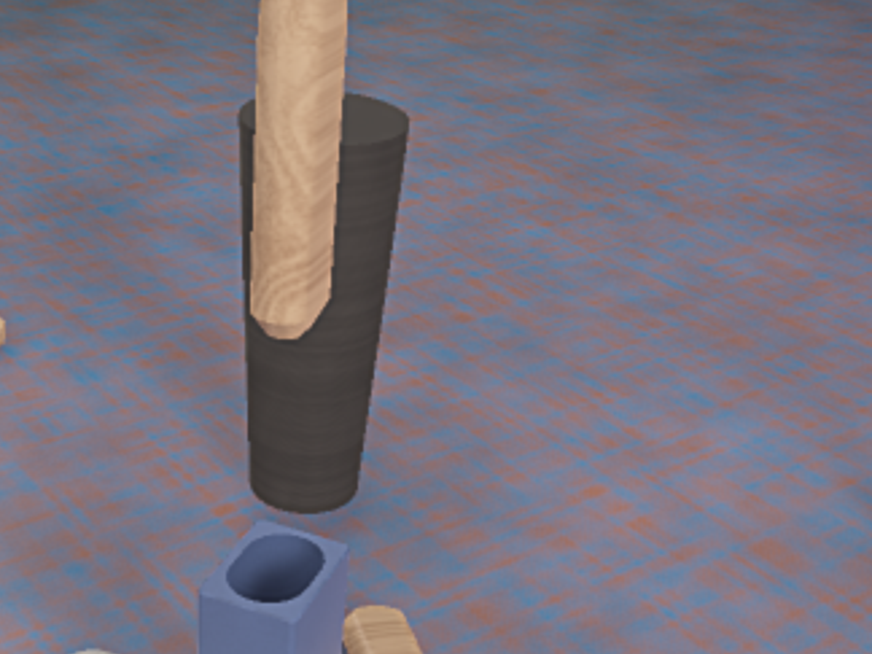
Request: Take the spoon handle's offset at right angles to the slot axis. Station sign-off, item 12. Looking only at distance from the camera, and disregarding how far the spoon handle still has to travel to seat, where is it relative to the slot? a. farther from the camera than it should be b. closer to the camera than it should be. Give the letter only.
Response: b
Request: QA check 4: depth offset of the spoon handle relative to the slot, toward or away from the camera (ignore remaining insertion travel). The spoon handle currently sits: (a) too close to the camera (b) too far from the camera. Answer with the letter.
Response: a
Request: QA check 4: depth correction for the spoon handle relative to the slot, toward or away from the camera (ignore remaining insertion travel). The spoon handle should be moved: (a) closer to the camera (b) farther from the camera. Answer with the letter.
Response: b
